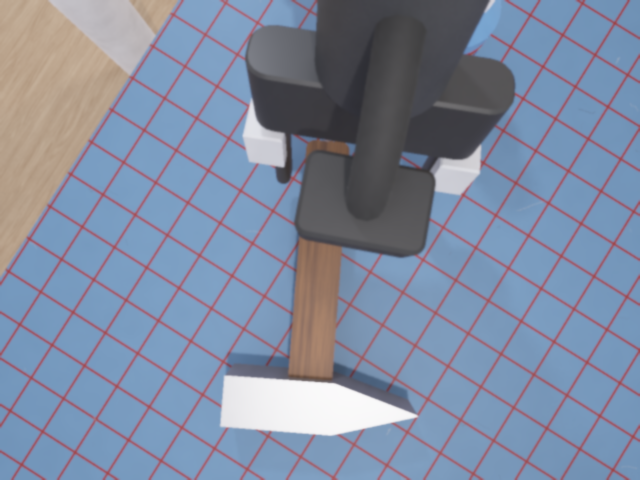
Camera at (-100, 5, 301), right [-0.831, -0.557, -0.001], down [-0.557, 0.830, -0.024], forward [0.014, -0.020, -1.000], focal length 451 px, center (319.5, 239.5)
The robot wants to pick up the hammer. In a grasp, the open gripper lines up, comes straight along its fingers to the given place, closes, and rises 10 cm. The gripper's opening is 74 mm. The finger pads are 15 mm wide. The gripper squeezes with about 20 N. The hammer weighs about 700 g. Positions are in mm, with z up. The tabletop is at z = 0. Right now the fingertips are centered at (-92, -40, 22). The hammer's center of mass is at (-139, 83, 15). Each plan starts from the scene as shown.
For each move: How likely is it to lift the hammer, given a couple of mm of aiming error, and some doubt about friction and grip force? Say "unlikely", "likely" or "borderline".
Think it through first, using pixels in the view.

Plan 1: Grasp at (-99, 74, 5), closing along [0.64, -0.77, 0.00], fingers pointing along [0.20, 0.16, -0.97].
Open fingertips: (254, 281) and (265, 394)
Their height above the table: 5 mm
Way in: a finger hits the hammer at (283, 412).
Answer: unlikely

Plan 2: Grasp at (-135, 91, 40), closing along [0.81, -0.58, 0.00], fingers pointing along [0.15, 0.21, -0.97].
Open fingertips: (266, 348) and (311, 470)
Their height above the table: 40 mm
Way in: clear.
Between the pads: nothing. They close 9 mm short of it.
Answer: unlikely
